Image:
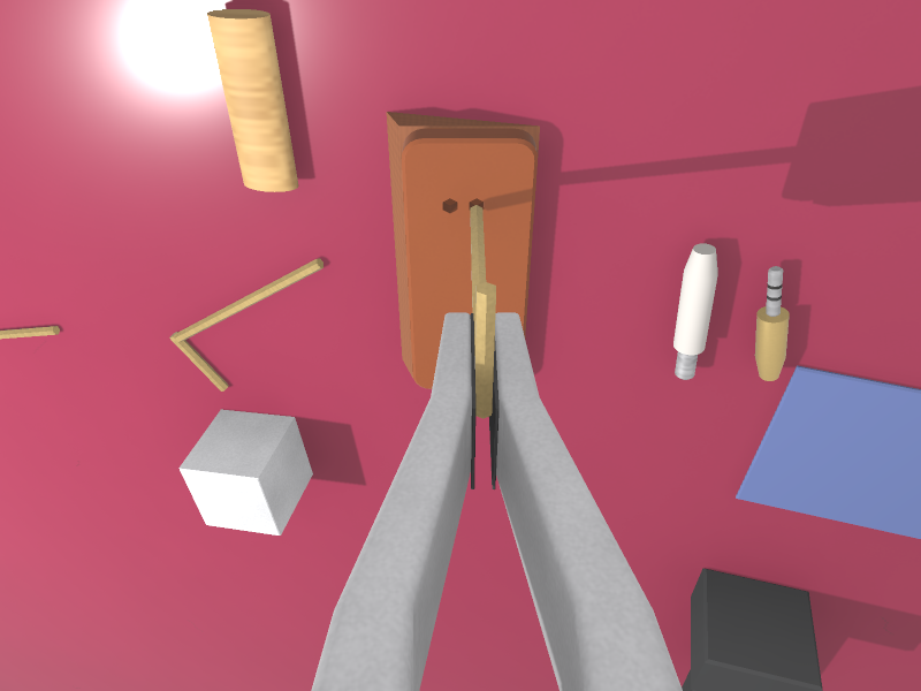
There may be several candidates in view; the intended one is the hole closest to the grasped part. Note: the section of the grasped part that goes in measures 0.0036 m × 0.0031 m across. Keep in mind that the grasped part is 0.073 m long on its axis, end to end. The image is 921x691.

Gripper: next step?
It's lined up and straight, so push it straight in.
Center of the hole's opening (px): (476, 206)
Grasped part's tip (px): (476, 210)
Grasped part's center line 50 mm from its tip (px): (480, 331)
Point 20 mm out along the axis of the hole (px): (478, 246)
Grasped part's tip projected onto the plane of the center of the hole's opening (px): (476, 206)
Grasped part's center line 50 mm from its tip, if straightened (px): (480, 331)
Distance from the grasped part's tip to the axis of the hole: 0.3 mm
